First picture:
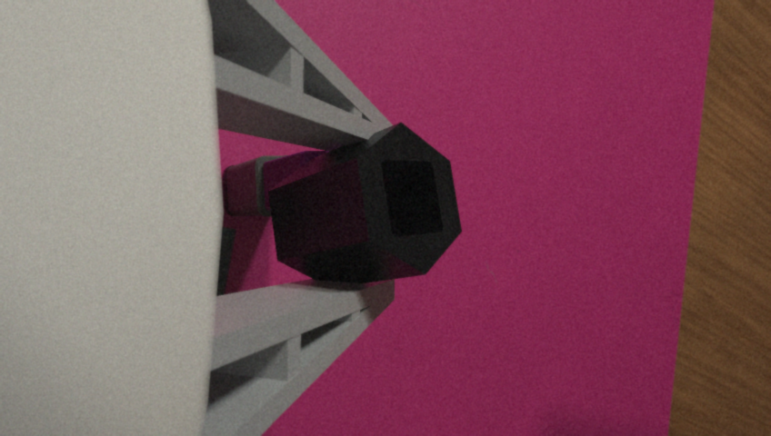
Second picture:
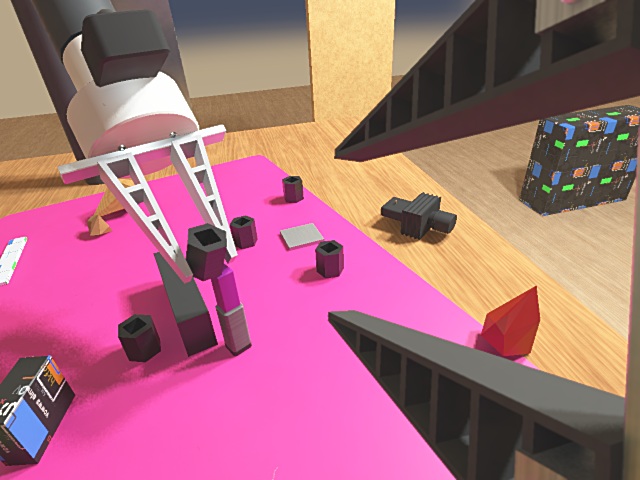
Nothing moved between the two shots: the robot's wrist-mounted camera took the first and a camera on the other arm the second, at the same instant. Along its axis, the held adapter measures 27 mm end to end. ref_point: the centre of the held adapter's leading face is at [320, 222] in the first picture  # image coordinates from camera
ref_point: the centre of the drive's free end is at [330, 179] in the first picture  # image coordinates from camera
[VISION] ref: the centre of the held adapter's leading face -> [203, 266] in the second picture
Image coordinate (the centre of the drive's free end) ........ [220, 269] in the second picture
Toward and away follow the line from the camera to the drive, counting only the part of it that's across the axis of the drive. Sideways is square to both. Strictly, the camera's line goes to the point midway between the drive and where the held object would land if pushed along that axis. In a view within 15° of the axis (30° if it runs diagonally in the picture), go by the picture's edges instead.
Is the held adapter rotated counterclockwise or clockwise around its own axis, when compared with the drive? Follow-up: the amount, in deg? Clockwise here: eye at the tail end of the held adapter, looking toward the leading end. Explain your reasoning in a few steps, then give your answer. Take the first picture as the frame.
Across its leading end, its midline runs from [311, 163] to [328, 284]
Matched to the drive, that would run from [312, 163] to [328, 284]
So it's rolled about 1° counterclockwise
Answer: counterclockwise, 1°
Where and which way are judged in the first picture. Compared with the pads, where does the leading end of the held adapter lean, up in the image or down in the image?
down
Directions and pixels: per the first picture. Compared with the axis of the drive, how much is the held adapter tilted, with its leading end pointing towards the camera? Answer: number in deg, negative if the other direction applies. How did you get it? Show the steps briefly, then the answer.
If it were straight, the held adapter would be seen about 20° from end-on
It's seen about 38° from end-on
Its tail end leans 38 - 20 = 18° farther from the camera, so its leading end points closer to the camera
Answer: 18
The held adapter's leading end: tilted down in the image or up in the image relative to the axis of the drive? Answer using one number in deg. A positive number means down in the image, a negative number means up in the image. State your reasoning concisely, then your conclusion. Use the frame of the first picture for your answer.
Leading end at [320, 222]
20 mm back along its center line: [386, 204]
If it were straight, that would be at [359, 224]
The difference has a component of 18.3 px up in the image
At about 5.58 px/mm, that's 18.3 / 5.58 = 3.3 mm
Its tail end leans asin(3.3 / 20) = 9° that way, so its leading end points down in the image
Answer: 9
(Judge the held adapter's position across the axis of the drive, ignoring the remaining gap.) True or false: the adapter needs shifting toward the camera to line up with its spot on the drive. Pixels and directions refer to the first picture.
False
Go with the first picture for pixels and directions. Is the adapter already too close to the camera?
Yes
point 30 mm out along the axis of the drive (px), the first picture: [393, 171]
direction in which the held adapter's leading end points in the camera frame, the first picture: [-0.68, 0.18, 0.71]
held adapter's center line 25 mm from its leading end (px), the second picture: [207, 239]
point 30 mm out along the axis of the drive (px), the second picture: [211, 232]
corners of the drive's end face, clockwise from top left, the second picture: [209, 270], [223, 263], [231, 269], [217, 277]
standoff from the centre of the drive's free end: 5.2 mm
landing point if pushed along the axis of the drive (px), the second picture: [205, 272]
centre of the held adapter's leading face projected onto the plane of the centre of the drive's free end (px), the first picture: [311, 222]
